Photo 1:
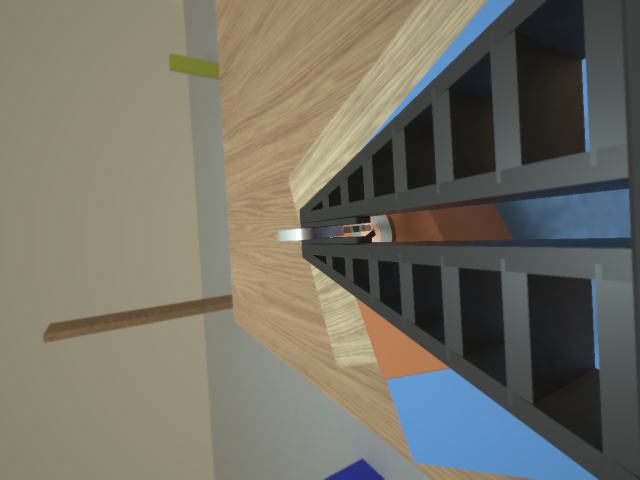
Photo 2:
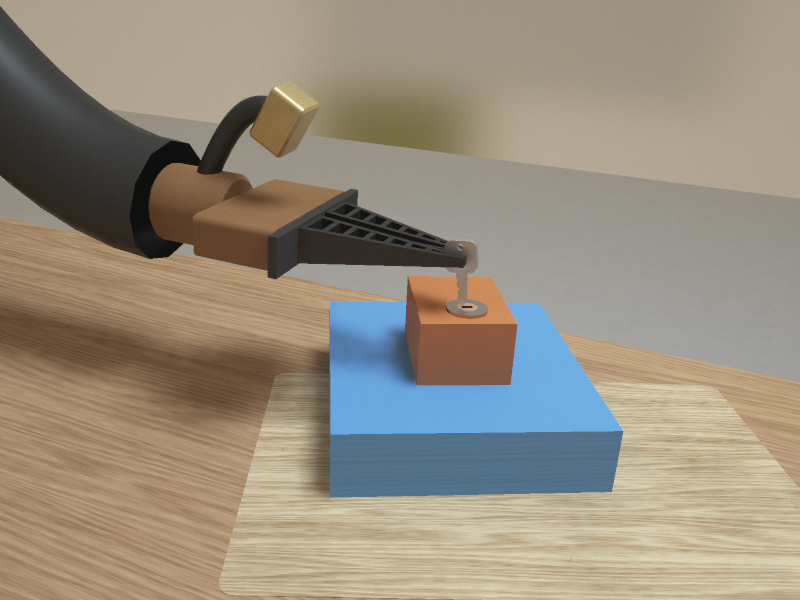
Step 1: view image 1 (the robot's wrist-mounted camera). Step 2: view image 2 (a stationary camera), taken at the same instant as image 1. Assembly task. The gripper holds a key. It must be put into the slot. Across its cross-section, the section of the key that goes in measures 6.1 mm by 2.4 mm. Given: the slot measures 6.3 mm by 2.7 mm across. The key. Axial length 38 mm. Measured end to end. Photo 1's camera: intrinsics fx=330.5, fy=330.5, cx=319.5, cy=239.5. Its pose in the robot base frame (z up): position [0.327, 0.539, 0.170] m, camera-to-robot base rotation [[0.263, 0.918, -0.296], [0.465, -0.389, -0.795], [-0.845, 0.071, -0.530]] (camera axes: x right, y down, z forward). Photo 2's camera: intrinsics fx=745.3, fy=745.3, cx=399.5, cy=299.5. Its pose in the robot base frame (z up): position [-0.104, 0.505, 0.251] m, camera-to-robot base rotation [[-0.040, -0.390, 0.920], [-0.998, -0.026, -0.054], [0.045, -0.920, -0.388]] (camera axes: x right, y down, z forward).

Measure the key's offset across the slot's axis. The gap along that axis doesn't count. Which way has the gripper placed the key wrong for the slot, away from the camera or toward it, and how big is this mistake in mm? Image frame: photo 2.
Toward the camera, 2.6 mm.

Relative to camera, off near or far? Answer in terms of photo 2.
Near

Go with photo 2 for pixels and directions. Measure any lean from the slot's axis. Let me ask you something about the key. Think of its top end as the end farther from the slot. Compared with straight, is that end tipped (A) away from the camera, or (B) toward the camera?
A

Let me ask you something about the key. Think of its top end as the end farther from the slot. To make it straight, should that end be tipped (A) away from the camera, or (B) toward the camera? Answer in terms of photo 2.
B

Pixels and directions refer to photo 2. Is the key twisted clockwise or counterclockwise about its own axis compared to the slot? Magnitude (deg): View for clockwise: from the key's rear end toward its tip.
25 degrees clockwise

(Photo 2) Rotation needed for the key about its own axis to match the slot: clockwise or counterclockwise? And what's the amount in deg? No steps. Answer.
25 degrees counterclockwise

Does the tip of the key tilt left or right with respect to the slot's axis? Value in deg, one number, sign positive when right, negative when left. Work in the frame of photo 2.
6

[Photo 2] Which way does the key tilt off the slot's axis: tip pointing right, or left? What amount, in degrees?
6 degrees right
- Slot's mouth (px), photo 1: [370, 235]
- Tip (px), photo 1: [369, 227]
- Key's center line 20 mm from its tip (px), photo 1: [330, 231]
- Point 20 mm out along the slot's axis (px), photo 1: [329, 238]
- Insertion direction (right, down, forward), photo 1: [0.85, -0.07, 0.53]
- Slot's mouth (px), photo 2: [467, 307]
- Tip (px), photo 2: [462, 304]
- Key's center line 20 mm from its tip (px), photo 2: [461, 271]
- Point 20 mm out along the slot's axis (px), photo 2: [469, 274]
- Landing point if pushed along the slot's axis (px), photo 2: [462, 308]
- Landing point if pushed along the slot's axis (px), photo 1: [373, 227]
